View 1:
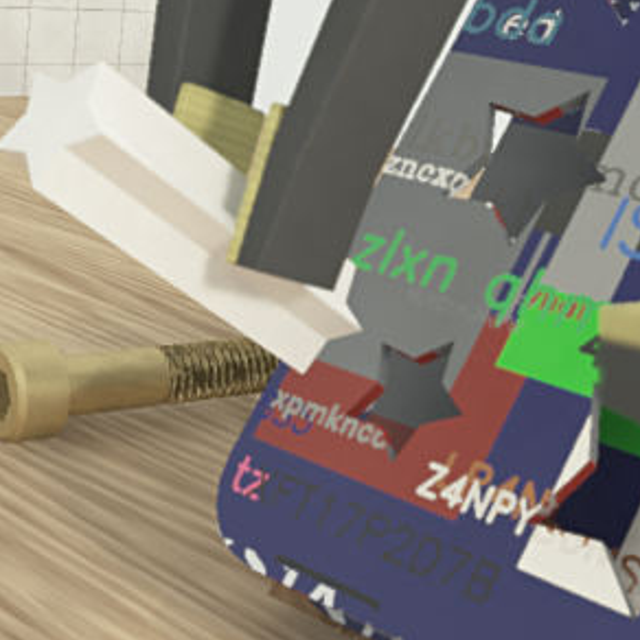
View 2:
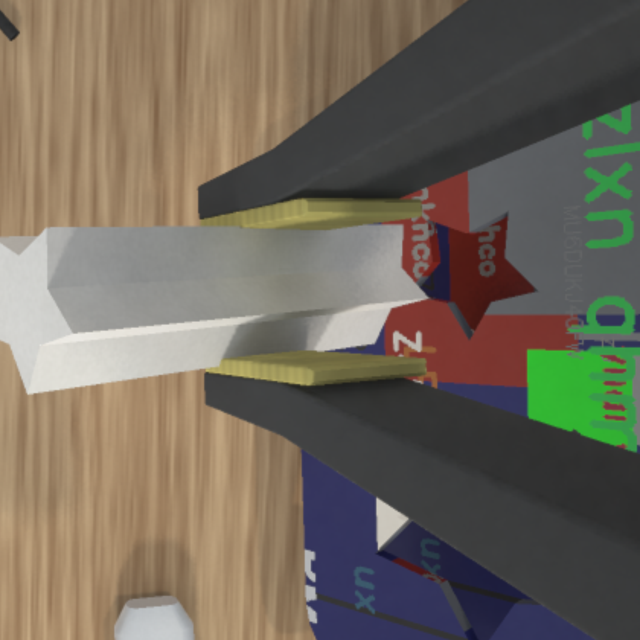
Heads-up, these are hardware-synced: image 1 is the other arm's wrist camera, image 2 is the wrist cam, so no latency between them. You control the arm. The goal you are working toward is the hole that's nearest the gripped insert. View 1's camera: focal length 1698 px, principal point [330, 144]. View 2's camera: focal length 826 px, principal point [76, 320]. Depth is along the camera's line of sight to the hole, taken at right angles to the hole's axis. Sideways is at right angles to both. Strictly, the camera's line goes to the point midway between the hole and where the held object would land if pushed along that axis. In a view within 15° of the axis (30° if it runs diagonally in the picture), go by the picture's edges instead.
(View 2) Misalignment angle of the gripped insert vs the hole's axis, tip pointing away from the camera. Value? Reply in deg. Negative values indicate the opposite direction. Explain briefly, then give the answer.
If it were straight, the gripped insert would be seen about 32° from end-on
It's seen about 35° from end-on
Its tail end leans 35 - 32 = 3° farther from the camera, so its tip points closer to the camera
Answer: -3

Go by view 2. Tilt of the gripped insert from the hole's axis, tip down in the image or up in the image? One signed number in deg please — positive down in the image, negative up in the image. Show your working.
Tip at [371, 280]
50 mm back along its center line: [147, 296]
If it were straight, that would be at [161, 288]
The difference has a component of 7.3 px down in the image
At about 7.51 px/mm, that's 7.3 / 7.51 = 1.0 mm
Its tail end leans asin(1.0 / 50) = 1° that way, so its tip points up in the image
Answer: -1

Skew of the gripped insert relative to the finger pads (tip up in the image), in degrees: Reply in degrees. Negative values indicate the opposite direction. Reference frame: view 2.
2
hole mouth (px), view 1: [406, 394]
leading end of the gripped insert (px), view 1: [315, 314]
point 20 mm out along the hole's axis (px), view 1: [351, 348]
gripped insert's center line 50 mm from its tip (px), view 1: [138, 183]
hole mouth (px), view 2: [467, 271]
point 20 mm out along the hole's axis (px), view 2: [414, 273]
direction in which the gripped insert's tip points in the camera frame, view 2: [0.81, -0.07, 0.58]
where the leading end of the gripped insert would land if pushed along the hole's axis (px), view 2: [467, 276]
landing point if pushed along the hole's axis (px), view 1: [409, 396]
